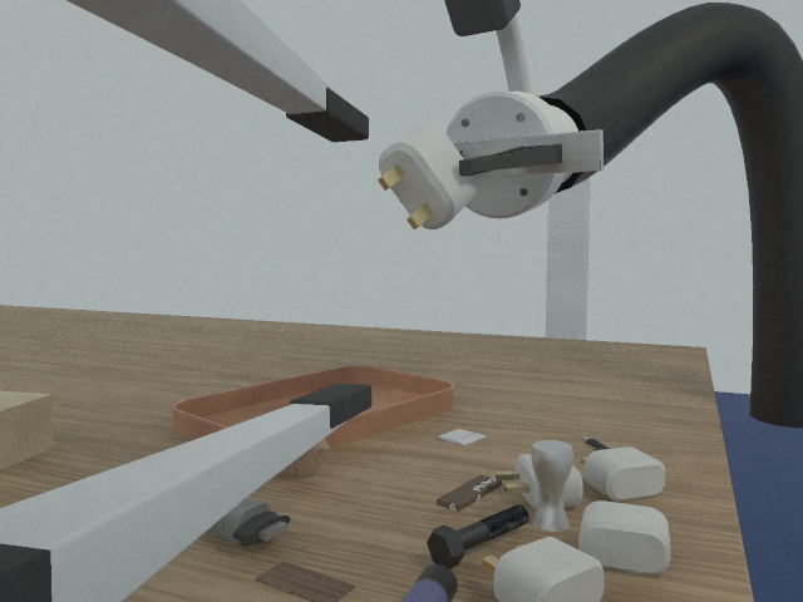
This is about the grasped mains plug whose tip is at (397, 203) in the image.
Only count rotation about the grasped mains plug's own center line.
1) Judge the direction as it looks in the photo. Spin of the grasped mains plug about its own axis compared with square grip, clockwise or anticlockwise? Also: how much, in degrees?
27° anticlockwise
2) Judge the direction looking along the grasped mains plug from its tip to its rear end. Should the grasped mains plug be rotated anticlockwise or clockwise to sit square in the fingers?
clockwise
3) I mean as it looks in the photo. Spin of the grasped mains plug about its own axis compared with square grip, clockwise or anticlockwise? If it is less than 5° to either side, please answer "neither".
anticlockwise
